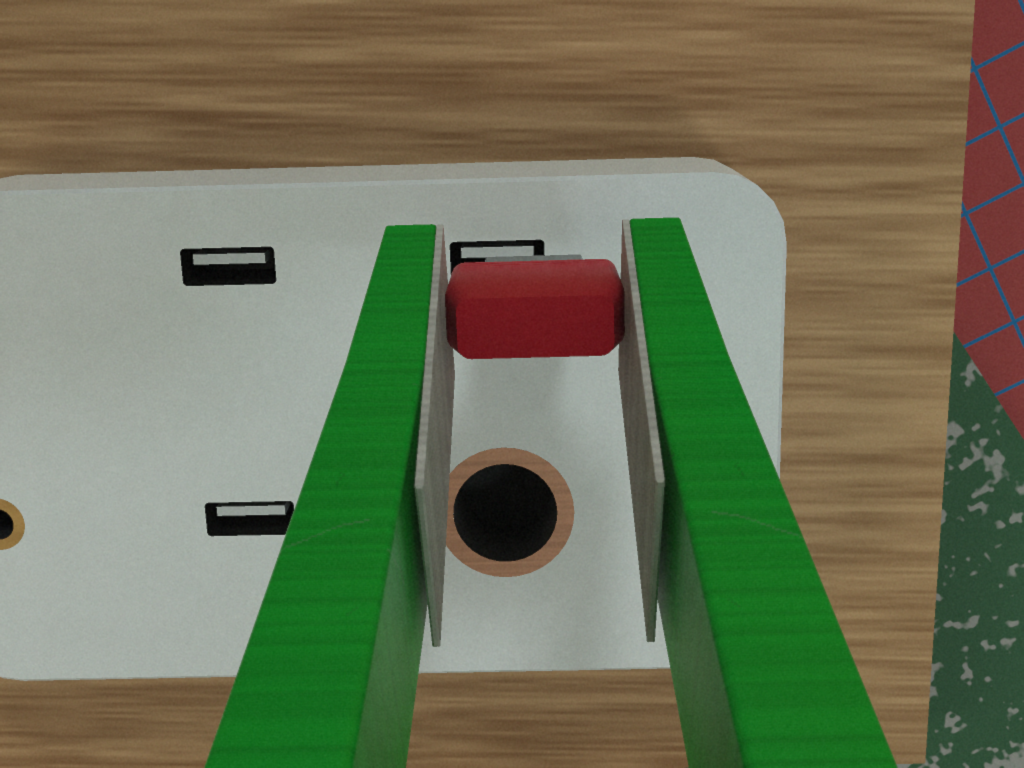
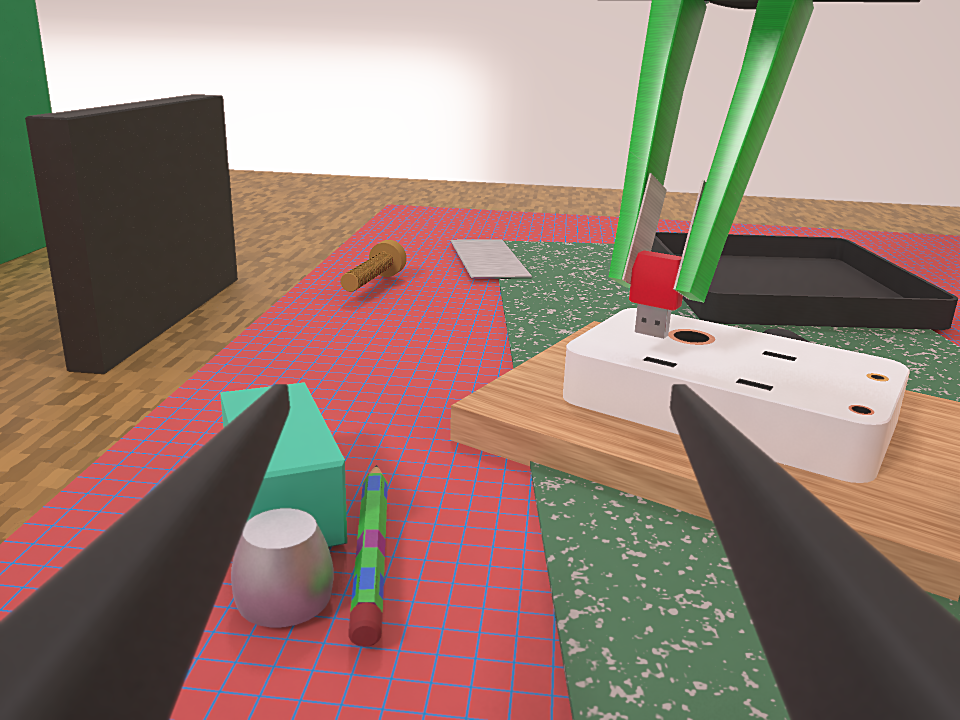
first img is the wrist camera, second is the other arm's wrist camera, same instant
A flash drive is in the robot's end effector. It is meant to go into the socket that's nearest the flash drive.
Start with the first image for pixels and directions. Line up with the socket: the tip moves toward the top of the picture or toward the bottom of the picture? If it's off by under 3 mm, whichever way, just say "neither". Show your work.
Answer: Tip at (533, 273), socket at (497, 259)
Gap along the axis ≈ 10.2 mm
Pushed straight in, it lands at (533, 259)
Its miss has a component of 0.2 px toward the top of the picture
Scale that way ≈ 7.48 px/mm
Offset = 0.2 / 7.48 = 0.0 mm
Answer: neither
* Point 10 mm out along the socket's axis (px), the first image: (495, 273)
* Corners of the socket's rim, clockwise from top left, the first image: (449, 241), (544, 239), (545, 277), (450, 279)
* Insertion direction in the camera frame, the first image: [0.01, -0.26, 0.96]
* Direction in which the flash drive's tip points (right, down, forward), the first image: [0.01, -0.26, 0.96]
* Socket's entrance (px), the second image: (660, 362)
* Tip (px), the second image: (651, 334)
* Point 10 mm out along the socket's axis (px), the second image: (663, 337)
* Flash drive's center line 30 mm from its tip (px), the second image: (660, 257)
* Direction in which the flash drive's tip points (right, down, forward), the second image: [-0.03, 0.93, 0.37]
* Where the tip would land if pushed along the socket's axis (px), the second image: (648, 359)

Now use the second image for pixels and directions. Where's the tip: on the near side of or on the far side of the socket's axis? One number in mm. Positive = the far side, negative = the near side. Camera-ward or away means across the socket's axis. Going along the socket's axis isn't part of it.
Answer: 1.7

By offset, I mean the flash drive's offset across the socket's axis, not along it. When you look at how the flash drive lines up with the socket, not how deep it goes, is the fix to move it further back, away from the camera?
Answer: No
